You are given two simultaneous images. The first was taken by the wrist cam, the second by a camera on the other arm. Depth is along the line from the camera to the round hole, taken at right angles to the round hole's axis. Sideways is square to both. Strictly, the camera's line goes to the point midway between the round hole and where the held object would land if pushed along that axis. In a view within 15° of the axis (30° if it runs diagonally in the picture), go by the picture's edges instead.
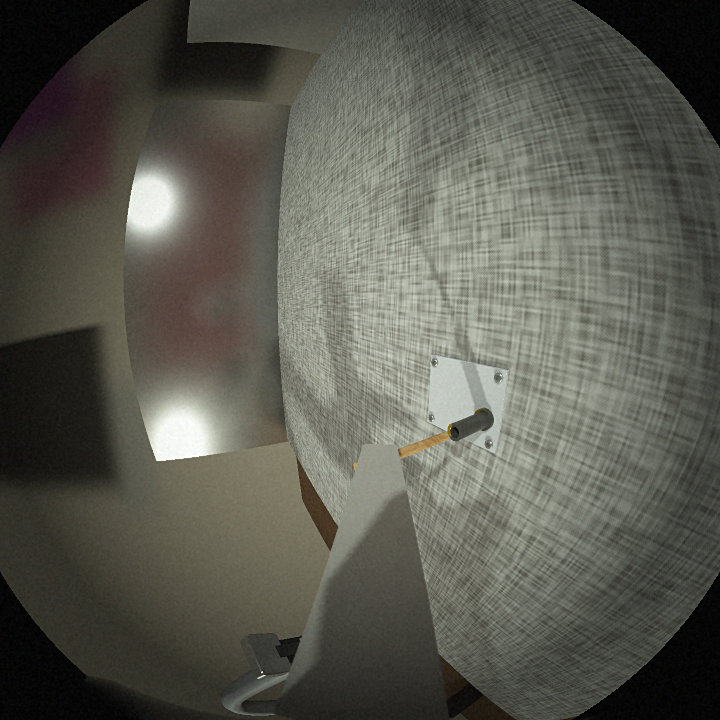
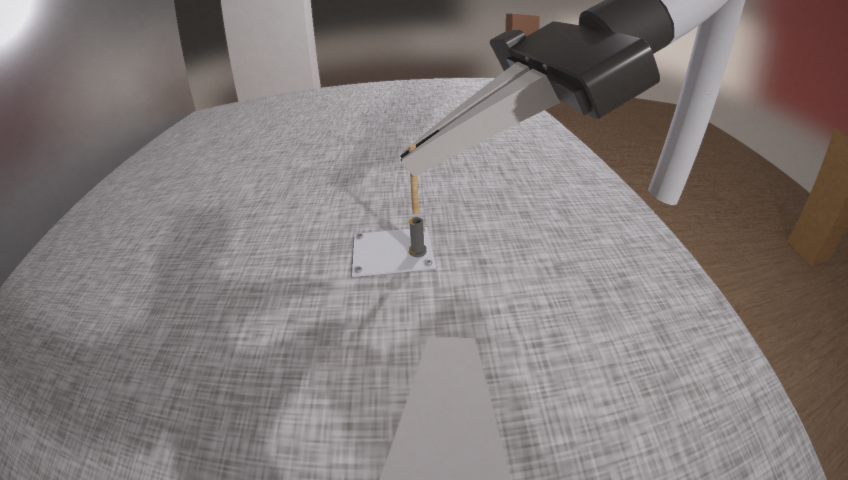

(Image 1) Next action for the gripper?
It's lined up and straight, so slide it straight in.
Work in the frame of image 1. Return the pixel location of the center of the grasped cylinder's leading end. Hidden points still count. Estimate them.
(445, 436)
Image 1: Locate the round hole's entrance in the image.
(454, 432)
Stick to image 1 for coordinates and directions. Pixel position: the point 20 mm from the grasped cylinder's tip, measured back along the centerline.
(419, 446)
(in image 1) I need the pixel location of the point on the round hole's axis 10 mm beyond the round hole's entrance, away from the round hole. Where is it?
(442, 437)
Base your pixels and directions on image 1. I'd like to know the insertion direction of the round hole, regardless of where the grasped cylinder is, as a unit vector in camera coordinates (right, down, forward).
[0.88, -0.10, 0.47]
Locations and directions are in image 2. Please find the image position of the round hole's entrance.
(416, 221)
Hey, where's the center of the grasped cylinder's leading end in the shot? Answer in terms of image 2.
(415, 212)
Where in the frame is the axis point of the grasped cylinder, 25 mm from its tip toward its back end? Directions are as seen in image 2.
(414, 185)
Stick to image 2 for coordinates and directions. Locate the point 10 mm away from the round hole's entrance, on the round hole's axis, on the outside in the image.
(415, 210)
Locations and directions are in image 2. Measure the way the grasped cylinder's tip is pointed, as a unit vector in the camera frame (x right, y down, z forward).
[0.03, 0.80, 0.61]
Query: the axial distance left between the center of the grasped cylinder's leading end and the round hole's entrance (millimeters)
8
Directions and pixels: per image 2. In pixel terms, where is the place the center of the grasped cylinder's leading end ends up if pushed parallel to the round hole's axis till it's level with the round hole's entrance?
(416, 221)
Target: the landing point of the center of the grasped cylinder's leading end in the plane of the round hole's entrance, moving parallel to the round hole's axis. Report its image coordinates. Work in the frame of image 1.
(454, 432)
